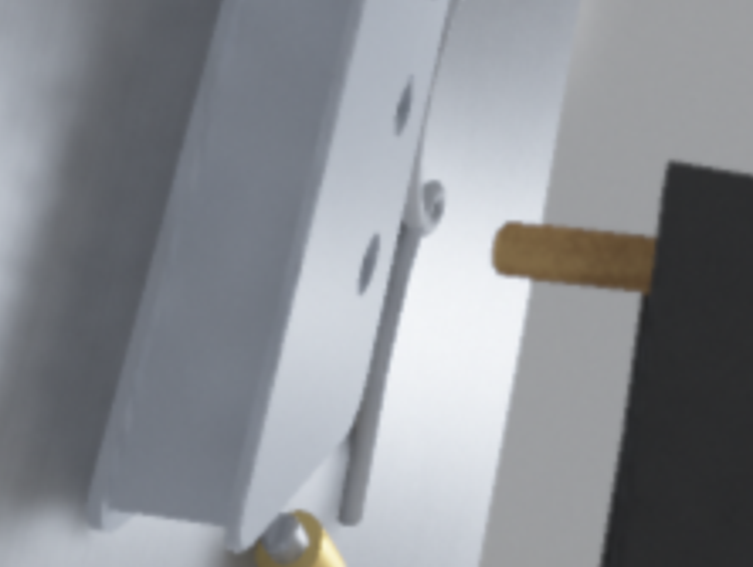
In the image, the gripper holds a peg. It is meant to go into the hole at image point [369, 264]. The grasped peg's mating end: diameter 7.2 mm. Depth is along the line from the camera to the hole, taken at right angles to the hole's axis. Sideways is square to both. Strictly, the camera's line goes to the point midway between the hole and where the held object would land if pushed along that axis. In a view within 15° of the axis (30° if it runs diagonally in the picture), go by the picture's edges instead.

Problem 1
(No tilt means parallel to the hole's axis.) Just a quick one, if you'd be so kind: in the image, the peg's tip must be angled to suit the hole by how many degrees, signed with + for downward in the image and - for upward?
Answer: -2°
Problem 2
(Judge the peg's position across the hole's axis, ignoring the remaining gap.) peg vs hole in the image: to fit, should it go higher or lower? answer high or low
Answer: low
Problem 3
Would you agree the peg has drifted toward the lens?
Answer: Yes
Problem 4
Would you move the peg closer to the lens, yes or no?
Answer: No
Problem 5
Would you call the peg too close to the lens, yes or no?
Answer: Yes
